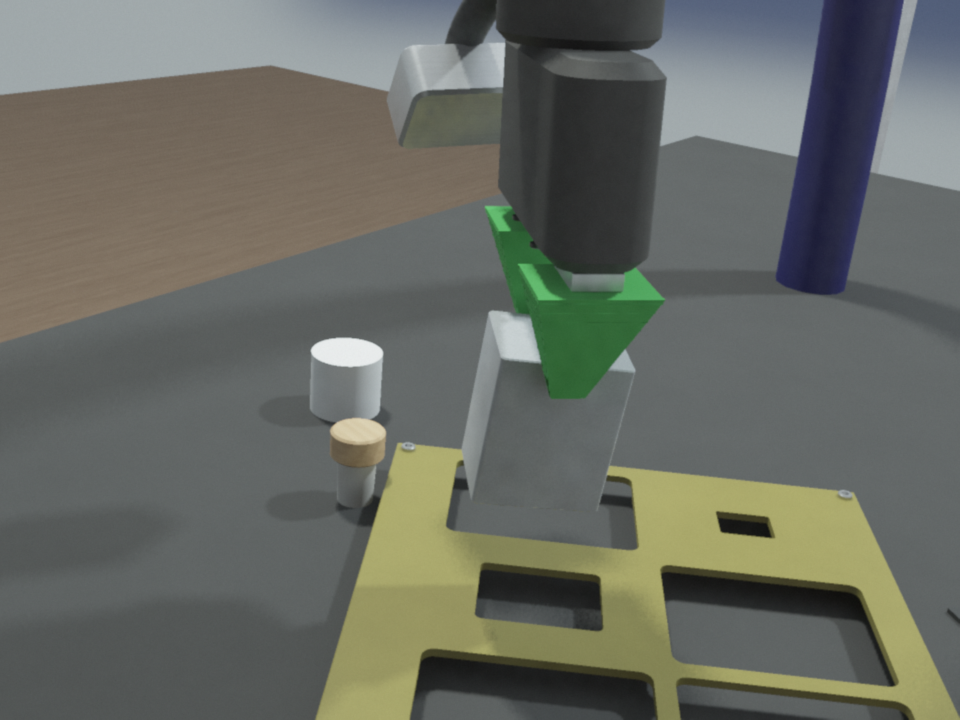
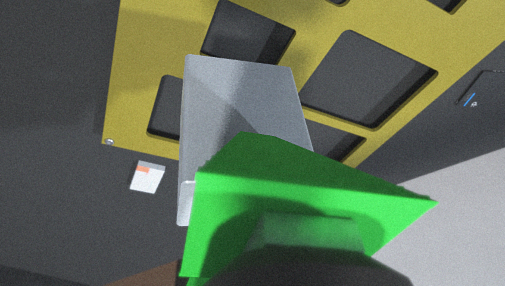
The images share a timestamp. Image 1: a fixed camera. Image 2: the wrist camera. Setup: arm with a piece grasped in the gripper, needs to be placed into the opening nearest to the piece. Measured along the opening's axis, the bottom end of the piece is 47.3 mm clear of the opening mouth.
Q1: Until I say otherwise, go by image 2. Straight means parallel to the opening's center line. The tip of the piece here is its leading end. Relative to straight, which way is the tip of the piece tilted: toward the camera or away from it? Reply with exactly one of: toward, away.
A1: toward
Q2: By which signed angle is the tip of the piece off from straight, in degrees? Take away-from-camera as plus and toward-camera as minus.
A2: -6°
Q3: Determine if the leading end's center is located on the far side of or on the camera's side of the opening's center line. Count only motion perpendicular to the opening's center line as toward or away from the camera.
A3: camera's side
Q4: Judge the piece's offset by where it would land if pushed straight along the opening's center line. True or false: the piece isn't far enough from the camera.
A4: True
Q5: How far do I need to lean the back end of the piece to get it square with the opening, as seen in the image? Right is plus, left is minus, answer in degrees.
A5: -3°
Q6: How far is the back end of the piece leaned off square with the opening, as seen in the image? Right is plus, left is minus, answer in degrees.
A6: 3°
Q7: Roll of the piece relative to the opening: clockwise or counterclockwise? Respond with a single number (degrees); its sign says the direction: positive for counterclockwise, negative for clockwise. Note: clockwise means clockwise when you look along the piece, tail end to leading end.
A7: 11
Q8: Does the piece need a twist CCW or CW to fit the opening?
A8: It needs an 11° twist CW.
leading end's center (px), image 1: (527,479)
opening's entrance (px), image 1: (539,595)
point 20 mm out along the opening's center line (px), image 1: (545,549)
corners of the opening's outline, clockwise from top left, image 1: (480,561), (600,575), (603,632), (474,617)
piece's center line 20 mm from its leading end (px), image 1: (538,432)
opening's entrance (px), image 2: (247,43)
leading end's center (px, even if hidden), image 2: (233,90)
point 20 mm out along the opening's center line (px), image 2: (248,63)
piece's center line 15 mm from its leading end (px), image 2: (235,115)
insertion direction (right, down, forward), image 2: [-0.06, -0.75, 0.66]
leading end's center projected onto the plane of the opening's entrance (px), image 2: (232,36)
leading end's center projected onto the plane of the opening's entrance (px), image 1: (514,591)
